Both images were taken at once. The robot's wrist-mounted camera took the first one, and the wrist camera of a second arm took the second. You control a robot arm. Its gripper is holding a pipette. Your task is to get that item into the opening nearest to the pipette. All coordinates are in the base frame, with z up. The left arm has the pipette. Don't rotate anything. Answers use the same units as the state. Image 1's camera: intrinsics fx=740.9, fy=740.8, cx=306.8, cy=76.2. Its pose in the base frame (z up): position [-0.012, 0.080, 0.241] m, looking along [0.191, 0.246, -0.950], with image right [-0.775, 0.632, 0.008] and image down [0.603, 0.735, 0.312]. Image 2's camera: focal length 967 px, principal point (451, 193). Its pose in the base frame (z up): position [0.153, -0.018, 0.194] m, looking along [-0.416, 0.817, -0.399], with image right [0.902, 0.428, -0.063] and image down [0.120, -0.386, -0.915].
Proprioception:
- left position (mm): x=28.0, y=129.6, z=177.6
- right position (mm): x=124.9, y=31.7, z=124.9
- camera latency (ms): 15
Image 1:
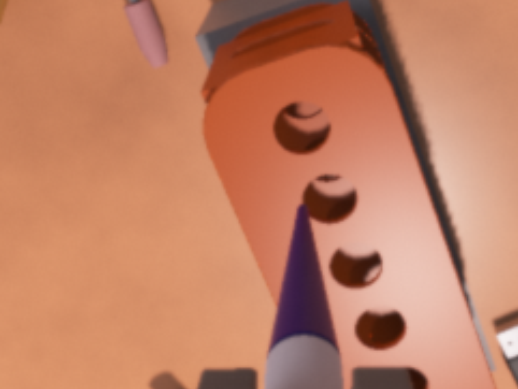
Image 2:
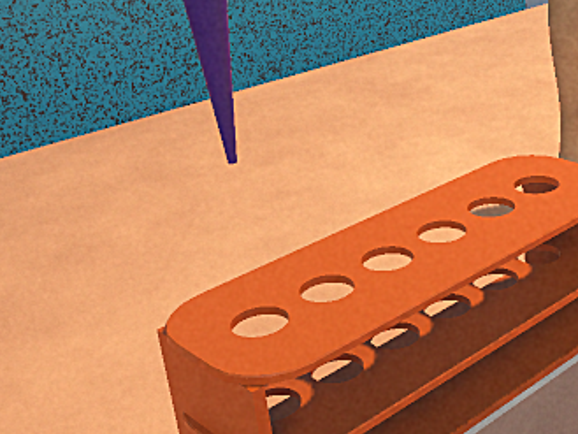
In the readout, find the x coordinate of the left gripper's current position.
28.0
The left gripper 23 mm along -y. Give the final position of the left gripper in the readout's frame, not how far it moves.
x=28.0, y=106.6, z=177.6
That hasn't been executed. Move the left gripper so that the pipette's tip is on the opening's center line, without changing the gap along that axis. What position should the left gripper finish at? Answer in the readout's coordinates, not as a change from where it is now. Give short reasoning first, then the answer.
Now at x=28.0, y=129.6, z=177.6
Move by x=0.2, y=0.1, z=0.0
x: 28.0 + 0.2 = 28.2
y: 129.6 + 0.1 = 129.7
z: 177.6 + 0.0 = 177.6
Answer: x=28.2, y=129.7, z=177.6
